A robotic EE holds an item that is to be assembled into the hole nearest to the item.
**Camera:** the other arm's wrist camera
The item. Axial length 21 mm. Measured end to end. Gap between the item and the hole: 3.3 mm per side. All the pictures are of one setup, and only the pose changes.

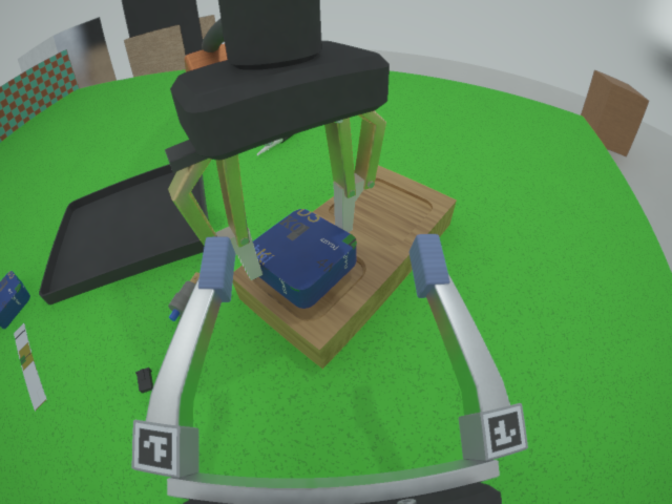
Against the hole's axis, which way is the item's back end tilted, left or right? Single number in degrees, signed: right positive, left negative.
0

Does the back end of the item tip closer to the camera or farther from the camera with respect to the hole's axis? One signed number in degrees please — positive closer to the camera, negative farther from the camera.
0
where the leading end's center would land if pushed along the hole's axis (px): [305, 273]
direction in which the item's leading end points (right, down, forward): [0.03, 0.68, 0.73]
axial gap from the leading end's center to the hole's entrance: 9.2 mm

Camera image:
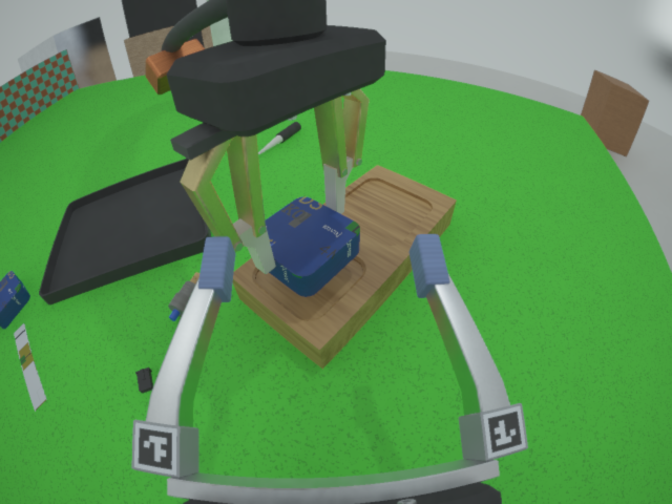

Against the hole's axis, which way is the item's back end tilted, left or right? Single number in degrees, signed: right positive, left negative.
0

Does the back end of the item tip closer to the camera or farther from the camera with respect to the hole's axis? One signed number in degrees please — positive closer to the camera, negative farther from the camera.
0
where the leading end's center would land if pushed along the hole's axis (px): [308, 271]
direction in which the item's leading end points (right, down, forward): [0.03, 0.68, 0.73]
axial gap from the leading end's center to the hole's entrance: 18.4 mm
